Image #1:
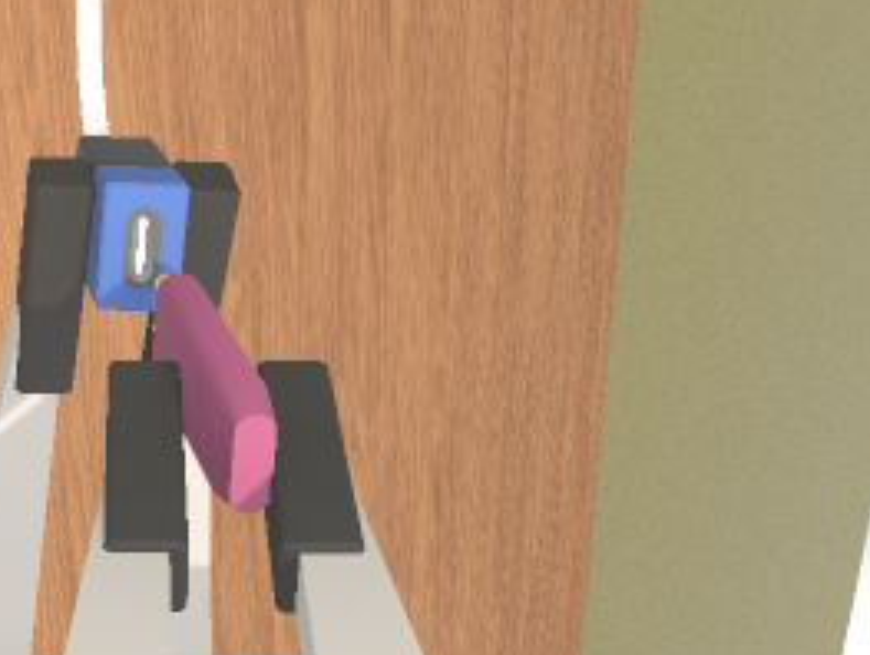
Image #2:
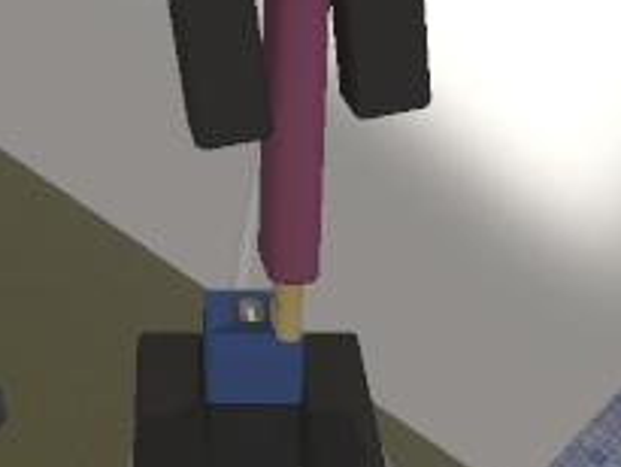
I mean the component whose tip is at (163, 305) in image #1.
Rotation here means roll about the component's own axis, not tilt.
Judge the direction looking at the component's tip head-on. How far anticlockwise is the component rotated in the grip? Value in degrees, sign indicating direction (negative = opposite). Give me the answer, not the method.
2
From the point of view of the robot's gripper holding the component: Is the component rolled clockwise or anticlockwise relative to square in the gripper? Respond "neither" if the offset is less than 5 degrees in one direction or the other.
neither
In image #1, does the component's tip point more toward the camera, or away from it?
away
